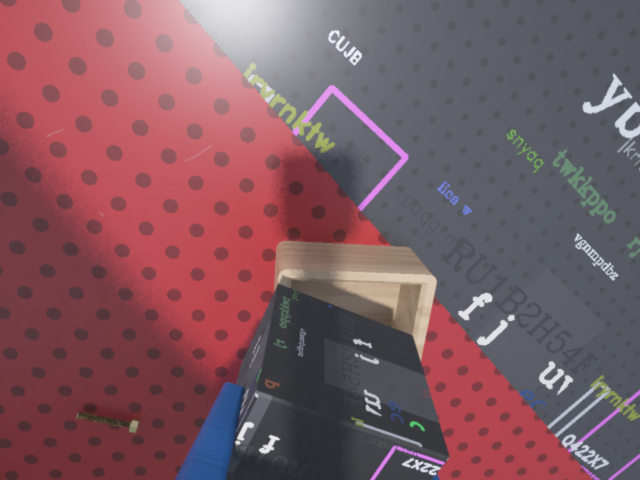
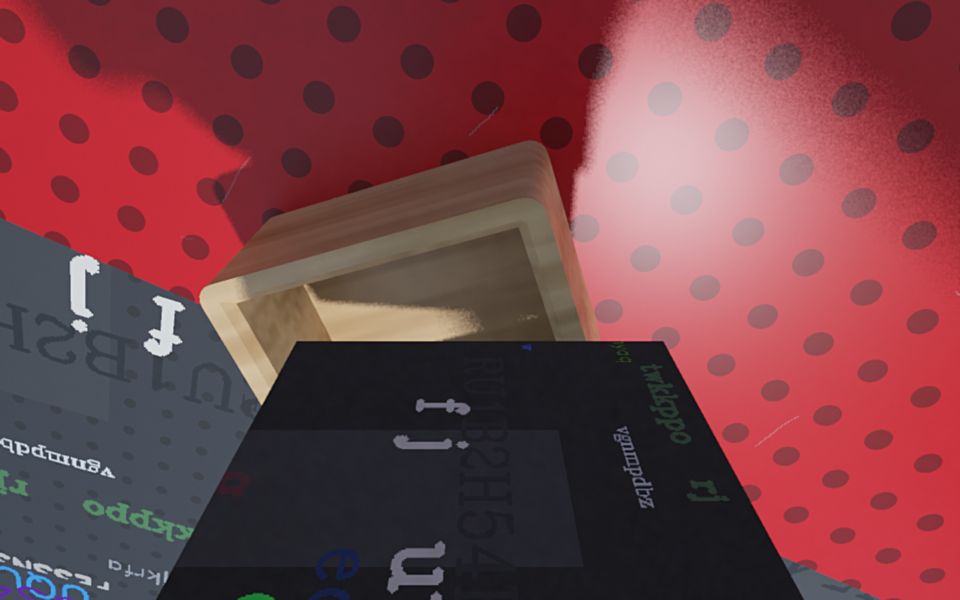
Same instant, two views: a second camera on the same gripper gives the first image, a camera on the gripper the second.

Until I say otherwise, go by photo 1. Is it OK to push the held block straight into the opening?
Not yet. Swing the held block's tail end 8° to the right, pivoting on its leading end. Turn it 18° anticlockwise, as seen from its tail end. Shift the held block 14.1 mm to the right and 9.7 mm further from the camera. Then push it straight in.

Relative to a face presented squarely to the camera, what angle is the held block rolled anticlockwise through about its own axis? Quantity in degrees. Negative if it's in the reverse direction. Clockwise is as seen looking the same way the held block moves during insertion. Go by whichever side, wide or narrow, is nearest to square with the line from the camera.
-24
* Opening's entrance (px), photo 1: [353, 327]
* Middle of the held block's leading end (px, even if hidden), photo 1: [325, 348]
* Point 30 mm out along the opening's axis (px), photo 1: [366, 365]
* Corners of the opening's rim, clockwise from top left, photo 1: [291, 281], [423, 286], [407, 367], [285, 366]
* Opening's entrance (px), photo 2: [409, 363]
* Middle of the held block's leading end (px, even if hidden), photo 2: [479, 445]
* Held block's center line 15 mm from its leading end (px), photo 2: [479, 506]
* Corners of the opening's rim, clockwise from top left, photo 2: [232, 308], [518, 231], [579, 416], [324, 466]
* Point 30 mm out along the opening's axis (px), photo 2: [376, 466]
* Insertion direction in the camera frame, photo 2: [0.09, -0.50, 0.86]
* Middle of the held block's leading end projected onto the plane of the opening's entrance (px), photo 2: [490, 363]
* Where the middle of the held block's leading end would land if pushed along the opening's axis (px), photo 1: [318, 318]
